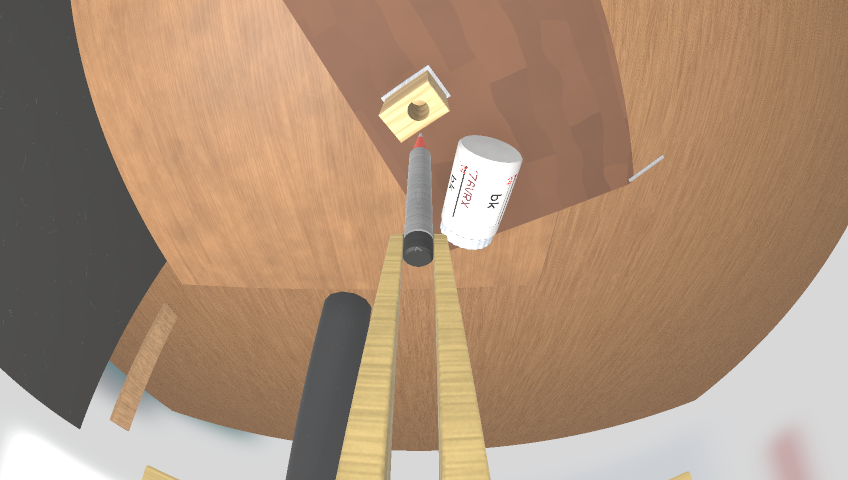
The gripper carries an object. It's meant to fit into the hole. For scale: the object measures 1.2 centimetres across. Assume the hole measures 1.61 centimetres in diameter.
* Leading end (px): (420, 133)
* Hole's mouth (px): (418, 110)
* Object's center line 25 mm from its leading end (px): (420, 153)
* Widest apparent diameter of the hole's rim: 22 px
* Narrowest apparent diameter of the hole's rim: 21 px
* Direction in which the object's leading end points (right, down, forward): [0.00, -0.72, 0.69]
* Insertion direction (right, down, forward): [0.00, -0.65, 0.76]
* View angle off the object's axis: 27°
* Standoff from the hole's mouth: 33.0 mm
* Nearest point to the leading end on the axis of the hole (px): (417, 125)
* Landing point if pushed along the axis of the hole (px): (420, 117)
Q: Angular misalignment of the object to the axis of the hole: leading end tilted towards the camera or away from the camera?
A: Towards
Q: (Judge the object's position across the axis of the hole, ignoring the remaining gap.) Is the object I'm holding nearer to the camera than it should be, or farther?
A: It's farther than it should be.
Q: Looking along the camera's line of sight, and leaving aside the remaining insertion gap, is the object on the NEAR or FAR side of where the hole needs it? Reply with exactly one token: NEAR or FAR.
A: FAR
